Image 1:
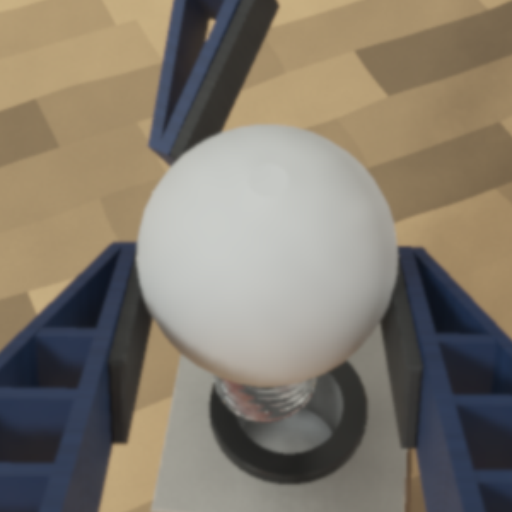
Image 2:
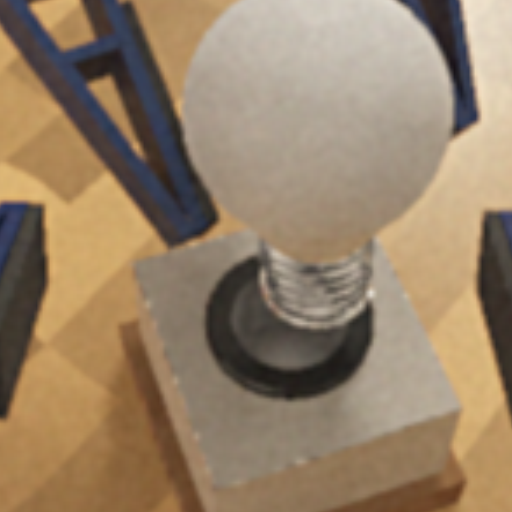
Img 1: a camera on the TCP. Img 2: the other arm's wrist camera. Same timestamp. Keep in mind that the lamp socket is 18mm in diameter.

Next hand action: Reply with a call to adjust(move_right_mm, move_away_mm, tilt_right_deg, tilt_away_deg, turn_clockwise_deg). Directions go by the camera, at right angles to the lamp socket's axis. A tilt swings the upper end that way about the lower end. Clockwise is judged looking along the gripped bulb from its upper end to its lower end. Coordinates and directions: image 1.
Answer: adjust(4.0, -0.5, 0, 5, 0)
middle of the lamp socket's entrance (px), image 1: (288, 402)
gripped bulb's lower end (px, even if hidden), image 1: (265, 375)
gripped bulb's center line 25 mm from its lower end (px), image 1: (266, 300)
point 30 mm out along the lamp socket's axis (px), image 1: (294, 300)
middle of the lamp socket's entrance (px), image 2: (290, 317)
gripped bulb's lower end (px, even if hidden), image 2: (316, 285)
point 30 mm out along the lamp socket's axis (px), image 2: (296, 206)
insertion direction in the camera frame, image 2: [-0.01, 0.64, 0.77]
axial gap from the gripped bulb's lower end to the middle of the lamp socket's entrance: 7.6 mm
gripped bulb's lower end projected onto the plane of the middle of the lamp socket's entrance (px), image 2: (314, 310)
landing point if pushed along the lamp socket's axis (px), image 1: (265, 399)

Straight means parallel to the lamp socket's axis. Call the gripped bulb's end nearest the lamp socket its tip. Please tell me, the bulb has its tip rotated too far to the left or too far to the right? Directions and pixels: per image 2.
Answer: Too far to the right.

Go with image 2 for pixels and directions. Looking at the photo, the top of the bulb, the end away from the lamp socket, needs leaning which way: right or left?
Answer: right
